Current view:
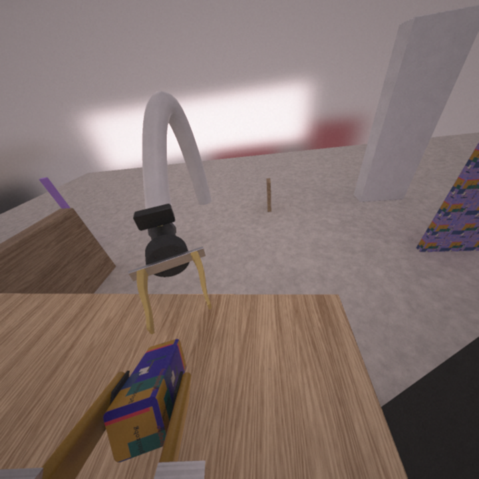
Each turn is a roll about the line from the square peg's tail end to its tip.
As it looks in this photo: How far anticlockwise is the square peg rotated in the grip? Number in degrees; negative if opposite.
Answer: 19
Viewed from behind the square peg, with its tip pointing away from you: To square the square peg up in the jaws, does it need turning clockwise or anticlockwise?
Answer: Clockwise
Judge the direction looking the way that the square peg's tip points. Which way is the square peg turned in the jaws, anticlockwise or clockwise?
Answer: Anticlockwise
